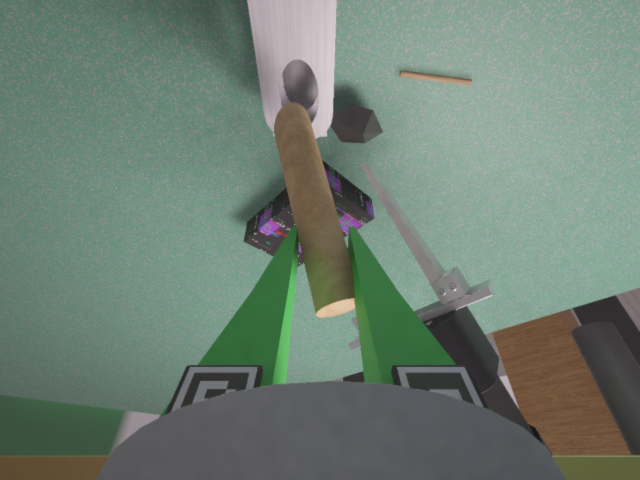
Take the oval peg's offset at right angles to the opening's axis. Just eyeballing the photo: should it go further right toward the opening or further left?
It should go further right.
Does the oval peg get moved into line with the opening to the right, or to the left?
right
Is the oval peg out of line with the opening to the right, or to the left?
left
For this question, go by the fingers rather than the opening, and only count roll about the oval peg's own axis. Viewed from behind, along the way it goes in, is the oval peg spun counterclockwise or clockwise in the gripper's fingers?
clockwise
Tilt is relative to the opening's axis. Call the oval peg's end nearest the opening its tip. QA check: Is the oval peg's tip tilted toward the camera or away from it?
The tip is tilted 15° toward the camera.
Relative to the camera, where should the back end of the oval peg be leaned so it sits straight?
Toward the camera
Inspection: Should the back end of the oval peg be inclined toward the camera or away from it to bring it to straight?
The back end should be inclined 15° toward the camera.
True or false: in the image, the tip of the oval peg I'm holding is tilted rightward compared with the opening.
False
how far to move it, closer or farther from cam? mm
closer, 2.3 mm
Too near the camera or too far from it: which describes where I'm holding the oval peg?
Too far from it.
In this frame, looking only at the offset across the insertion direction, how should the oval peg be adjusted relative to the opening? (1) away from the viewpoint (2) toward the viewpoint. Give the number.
2
